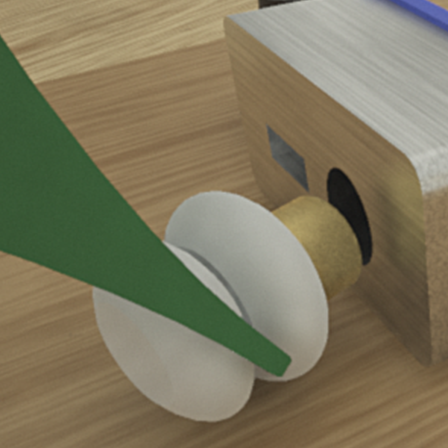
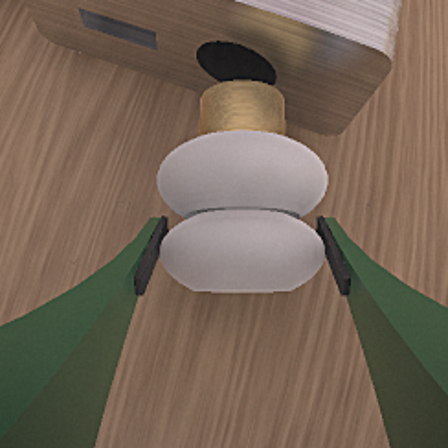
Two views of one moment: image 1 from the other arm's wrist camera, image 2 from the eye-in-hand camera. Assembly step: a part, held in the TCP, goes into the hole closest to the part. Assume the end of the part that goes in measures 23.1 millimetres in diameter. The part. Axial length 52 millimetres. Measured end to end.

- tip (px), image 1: (327, 240)
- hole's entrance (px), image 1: (348, 217)
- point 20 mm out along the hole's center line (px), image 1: (269, 242)
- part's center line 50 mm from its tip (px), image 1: (141, 351)
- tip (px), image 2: (242, 98)
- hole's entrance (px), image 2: (235, 67)
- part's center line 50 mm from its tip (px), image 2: (242, 285)
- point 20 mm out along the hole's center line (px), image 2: (212, 129)
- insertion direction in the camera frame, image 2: [0.31, -0.85, 0.43]
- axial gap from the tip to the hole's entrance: 8 mm
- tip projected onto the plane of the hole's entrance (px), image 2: (250, 75)
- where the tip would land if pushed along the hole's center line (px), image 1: (358, 230)
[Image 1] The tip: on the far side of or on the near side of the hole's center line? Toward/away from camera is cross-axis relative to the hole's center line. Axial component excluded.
near side
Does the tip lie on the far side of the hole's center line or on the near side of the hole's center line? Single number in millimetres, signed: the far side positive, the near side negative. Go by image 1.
-3
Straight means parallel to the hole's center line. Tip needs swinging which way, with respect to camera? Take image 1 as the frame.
Toward the camera.
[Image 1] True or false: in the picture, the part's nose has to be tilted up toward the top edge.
False
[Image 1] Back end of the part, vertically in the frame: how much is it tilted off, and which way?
11°, down
